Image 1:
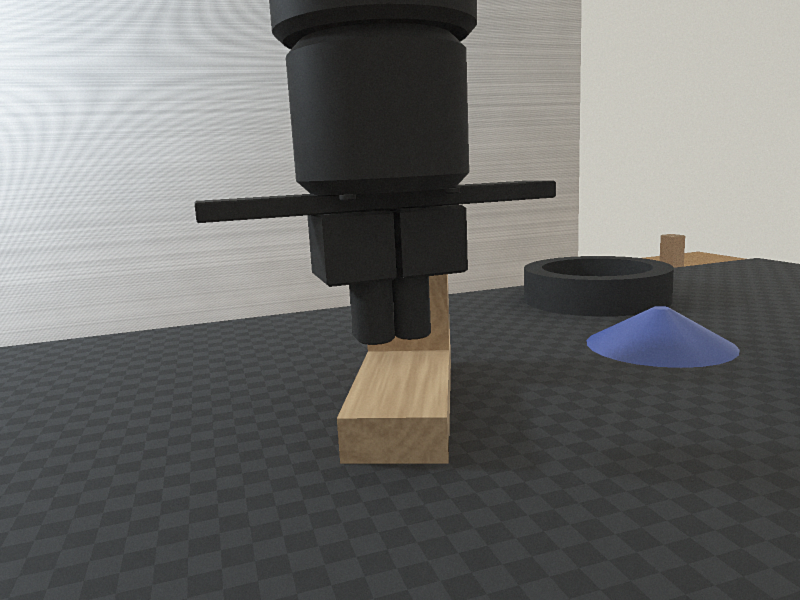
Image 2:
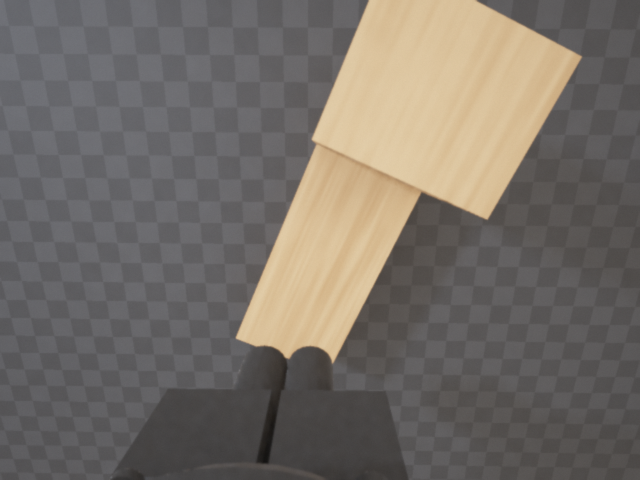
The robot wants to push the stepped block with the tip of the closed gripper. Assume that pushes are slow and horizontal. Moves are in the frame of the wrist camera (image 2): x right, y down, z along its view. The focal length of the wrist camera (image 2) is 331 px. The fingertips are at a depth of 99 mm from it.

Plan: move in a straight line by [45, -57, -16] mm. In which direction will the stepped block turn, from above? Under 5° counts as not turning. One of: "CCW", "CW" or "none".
CCW
